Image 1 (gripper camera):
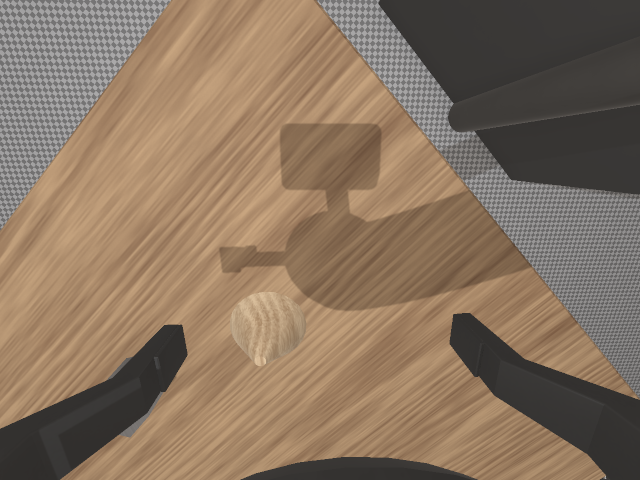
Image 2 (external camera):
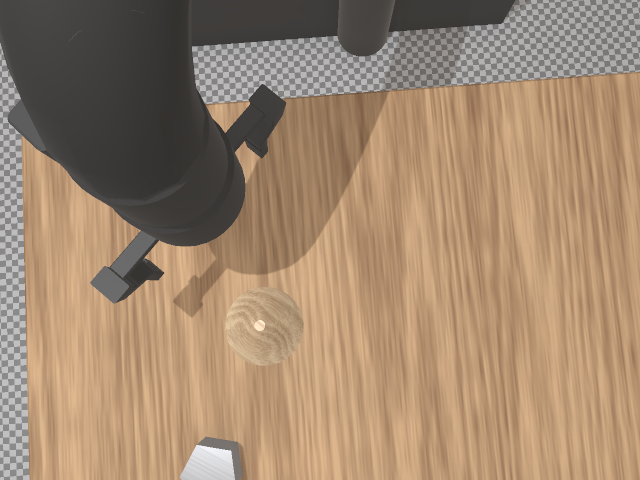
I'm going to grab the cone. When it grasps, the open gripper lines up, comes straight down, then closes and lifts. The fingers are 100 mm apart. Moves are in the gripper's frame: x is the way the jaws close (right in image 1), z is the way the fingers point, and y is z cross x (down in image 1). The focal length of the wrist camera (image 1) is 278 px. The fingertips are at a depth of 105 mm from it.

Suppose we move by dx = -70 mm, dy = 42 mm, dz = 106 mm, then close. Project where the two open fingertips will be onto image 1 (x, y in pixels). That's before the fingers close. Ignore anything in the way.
[159, 303] and [289, 298]

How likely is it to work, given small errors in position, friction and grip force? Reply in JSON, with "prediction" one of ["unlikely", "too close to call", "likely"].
{"prediction": "unlikely"}
